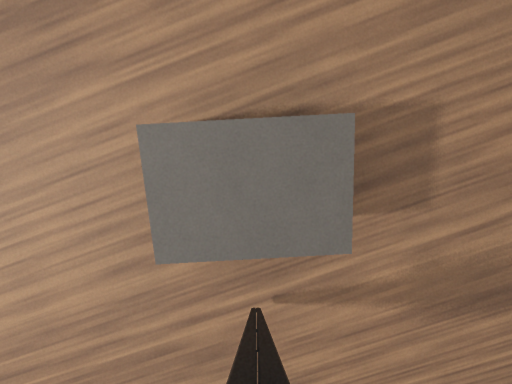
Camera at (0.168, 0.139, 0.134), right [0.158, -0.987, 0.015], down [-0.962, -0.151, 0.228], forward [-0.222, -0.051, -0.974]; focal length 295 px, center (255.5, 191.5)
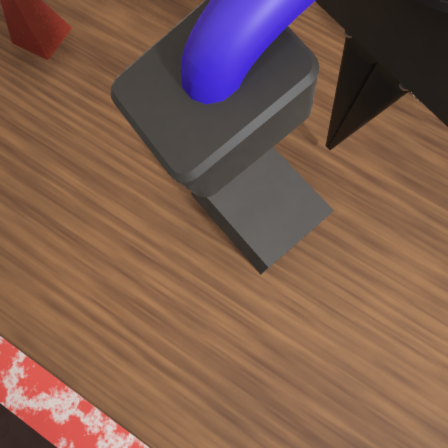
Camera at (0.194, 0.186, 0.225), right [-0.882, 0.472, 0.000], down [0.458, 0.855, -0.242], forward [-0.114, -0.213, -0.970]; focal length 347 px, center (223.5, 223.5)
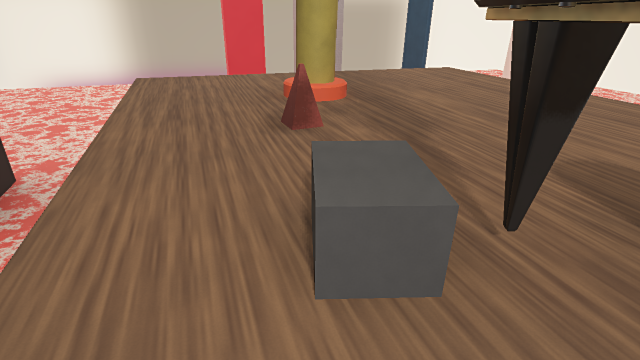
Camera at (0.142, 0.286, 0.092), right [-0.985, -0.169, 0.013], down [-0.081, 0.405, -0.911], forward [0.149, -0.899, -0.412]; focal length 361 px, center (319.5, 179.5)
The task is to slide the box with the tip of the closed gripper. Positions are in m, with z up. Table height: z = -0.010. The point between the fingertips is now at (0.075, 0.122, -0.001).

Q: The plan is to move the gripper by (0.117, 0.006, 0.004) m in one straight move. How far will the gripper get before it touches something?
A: About 0.040 m

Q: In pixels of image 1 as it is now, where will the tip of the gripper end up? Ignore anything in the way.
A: (285, 68)

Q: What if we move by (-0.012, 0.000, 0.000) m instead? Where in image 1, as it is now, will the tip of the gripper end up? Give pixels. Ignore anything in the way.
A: (252, 330)

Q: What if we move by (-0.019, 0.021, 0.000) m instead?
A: (210, 335)

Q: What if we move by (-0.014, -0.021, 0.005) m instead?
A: (291, 344)
